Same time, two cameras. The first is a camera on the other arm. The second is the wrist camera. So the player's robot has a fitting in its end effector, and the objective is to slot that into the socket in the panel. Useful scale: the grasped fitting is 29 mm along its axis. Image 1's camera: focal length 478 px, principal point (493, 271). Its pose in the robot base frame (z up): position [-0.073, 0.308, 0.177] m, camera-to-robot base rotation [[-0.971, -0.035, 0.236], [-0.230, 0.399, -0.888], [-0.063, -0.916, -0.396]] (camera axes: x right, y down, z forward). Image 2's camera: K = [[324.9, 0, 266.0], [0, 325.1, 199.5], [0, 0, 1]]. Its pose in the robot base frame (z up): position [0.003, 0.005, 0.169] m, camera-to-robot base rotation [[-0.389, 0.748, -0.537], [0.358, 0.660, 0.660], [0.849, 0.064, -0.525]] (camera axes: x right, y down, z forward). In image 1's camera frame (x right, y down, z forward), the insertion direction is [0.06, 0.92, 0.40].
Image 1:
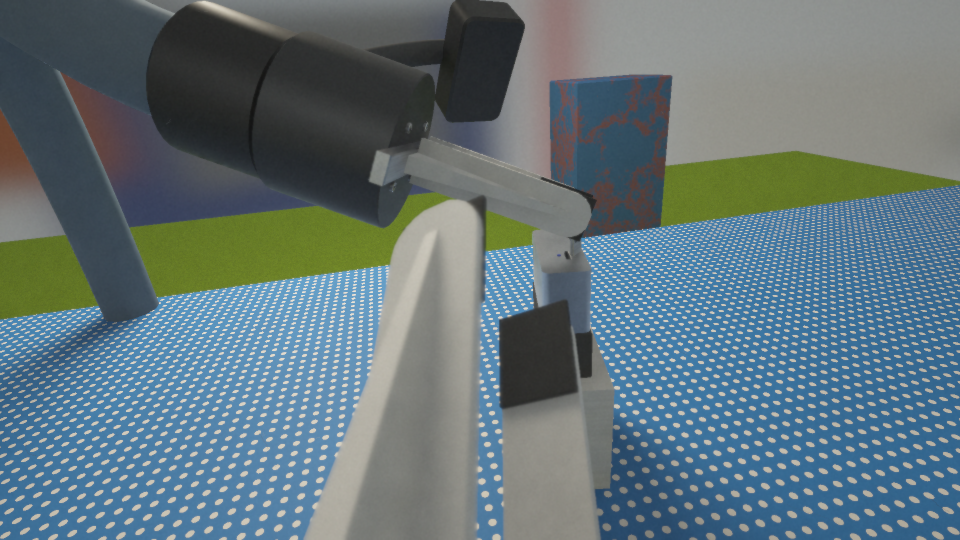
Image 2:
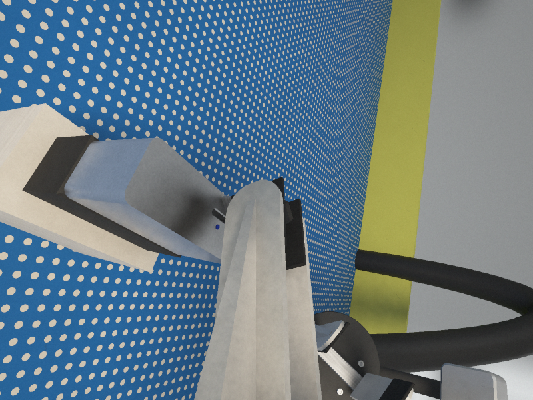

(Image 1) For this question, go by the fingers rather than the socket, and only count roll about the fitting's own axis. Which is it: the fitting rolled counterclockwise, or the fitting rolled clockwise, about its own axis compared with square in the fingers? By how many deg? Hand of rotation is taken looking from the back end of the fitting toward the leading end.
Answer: 27 degrees clockwise
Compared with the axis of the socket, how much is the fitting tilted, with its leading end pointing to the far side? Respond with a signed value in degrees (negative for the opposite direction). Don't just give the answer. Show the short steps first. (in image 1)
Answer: Leading end at (576, 253)
10 mm back along its center line: (575, 233)
If it were straight, that would be at (576, 233)
The difference has a component of 0.6 px to the far side
At about 0.68 px/mm, that's 0.6 / 0.68 = 0.9 mm
Its back end leans asin(0.9 / 10) = 5° that way, so its leading end points to the near side
=> -5
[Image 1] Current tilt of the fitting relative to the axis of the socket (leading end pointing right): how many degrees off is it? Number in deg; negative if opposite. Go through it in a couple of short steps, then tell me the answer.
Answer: Leading end at (576, 253)
10 mm back along its center line: (575, 233)
If it were straight, that would be at (576, 233)
The difference has a component of 0.6 px left
At about 2.1 px/mm, that's 0.6 / 2.1 = 0.3 mm
Its back end leans asin(0.3 / 10) = 2° that way, so its leading end points right
=> 2
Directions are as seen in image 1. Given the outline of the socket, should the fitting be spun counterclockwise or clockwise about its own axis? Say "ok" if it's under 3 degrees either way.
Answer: counterclockwise
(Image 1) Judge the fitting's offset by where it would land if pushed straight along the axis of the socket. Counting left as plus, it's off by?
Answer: -4.2 mm
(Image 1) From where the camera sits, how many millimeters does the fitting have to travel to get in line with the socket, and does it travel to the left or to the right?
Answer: 4.2 mm, to the left
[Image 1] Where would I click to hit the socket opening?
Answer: (567, 255)
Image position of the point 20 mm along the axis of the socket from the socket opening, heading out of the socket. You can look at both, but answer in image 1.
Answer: (567, 216)
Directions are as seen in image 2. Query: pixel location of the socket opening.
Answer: (220, 216)
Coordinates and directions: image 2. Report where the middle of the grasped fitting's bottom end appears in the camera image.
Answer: (226, 207)
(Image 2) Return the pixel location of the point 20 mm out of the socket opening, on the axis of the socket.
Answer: (264, 222)
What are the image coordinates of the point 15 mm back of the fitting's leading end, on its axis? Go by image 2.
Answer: (256, 209)
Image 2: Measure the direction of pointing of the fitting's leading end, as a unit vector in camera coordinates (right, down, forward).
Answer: [-0.80, -0.03, 0.60]
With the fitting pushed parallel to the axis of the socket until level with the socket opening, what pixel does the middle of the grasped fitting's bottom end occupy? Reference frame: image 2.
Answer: (225, 207)
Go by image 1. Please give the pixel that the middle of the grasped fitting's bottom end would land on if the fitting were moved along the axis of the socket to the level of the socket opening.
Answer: (576, 254)
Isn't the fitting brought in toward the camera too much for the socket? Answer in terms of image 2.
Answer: No
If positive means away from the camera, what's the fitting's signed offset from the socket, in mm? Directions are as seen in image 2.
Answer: +1.8 mm
